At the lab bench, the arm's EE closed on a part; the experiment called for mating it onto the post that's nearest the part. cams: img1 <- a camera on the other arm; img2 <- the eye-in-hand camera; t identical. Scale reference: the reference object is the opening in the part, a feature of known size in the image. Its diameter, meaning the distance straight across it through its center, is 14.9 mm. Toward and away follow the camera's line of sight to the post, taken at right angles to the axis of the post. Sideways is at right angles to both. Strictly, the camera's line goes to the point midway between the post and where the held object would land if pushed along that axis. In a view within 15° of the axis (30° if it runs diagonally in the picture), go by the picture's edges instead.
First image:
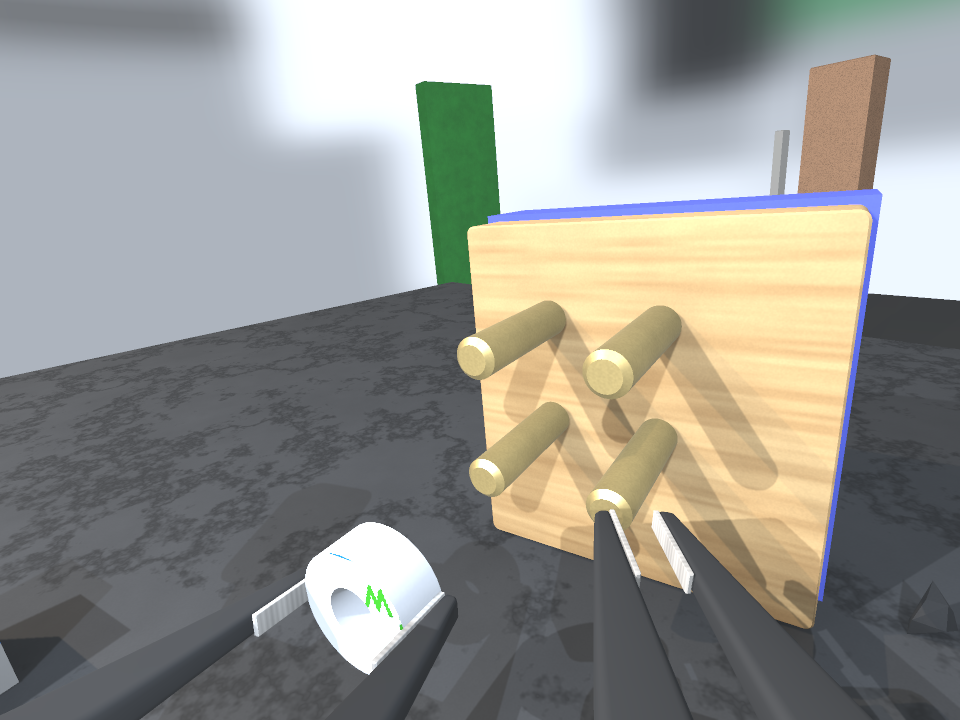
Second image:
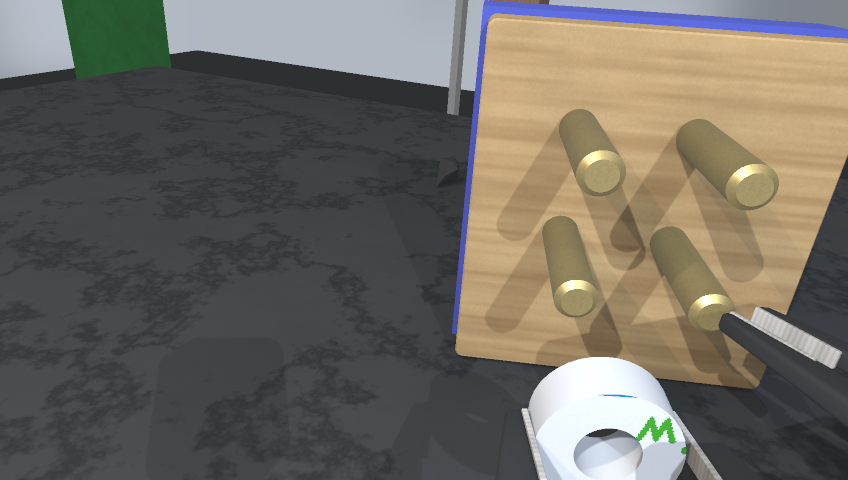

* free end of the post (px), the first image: (483, 481)
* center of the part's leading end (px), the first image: (392, 579)
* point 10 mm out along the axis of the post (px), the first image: (465, 497)
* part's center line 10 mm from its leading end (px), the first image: (364, 605)
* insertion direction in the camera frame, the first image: [0.54, -0.30, 0.78]
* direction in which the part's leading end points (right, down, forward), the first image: [0.53, -0.27, 0.80]
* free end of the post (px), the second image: (576, 302)
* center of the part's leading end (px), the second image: (596, 413)
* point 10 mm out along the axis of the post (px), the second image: (580, 320)
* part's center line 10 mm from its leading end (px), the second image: (604, 442)
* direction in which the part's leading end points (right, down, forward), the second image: [0.09, -0.39, 0.91]
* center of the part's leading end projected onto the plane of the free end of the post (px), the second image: (574, 314)
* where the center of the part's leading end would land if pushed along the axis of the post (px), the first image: (484, 493)
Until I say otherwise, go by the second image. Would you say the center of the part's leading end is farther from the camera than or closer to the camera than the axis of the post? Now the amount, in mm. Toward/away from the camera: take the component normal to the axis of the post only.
4 mm farther
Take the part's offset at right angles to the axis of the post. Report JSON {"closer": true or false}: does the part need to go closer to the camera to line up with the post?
{"closer": true}
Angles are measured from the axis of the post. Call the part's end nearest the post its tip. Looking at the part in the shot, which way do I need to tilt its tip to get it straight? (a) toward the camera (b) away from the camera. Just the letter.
a
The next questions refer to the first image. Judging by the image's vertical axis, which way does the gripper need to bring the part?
Up
